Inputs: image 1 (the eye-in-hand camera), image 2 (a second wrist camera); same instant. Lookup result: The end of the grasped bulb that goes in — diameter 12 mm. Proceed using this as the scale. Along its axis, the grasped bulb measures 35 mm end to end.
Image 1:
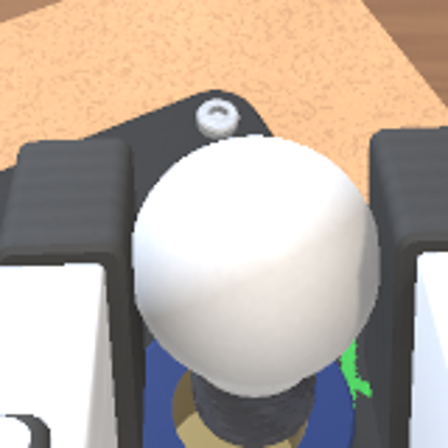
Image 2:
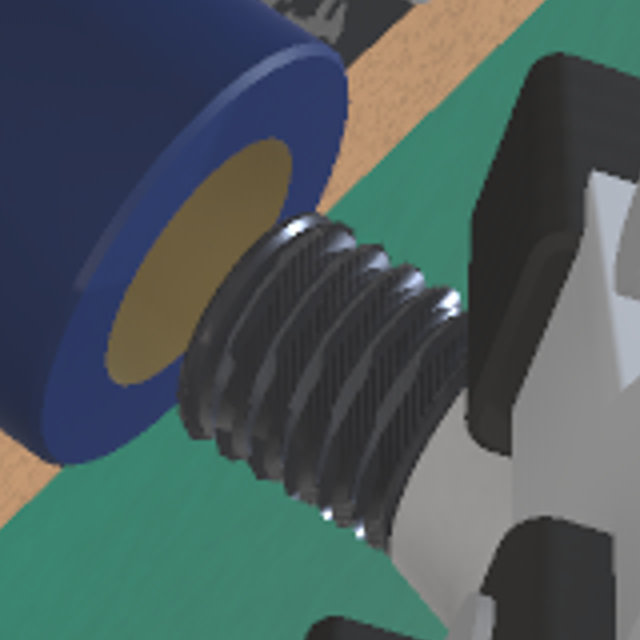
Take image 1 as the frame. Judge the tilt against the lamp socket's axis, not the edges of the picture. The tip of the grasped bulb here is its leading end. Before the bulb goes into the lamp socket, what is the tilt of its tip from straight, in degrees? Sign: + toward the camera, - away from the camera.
-3°
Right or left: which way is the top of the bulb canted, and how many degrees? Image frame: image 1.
Left, 4 degrees
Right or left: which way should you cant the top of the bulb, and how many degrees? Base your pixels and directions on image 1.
Right, 4 degrees
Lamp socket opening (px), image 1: (240, 409)
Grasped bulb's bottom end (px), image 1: (253, 393)
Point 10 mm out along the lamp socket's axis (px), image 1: (248, 360)
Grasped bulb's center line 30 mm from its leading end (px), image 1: (255, 229)
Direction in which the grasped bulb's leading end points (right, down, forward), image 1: [0.03, 0.55, 0.84]
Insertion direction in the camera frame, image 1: [-0.05, 0.58, 0.81]
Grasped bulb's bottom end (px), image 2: (251, 320)
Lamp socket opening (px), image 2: (201, 263)
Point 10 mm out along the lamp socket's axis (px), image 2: (377, 384)
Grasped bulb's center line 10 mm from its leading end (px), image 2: (432, 429)
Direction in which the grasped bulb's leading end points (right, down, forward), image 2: [-0.82, -0.49, 0.28]
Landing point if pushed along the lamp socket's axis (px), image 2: (194, 280)
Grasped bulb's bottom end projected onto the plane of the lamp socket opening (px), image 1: (250, 408)
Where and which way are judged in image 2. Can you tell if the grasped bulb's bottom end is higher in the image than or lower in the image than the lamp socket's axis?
Lower
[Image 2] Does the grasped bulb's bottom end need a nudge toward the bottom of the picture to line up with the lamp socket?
No
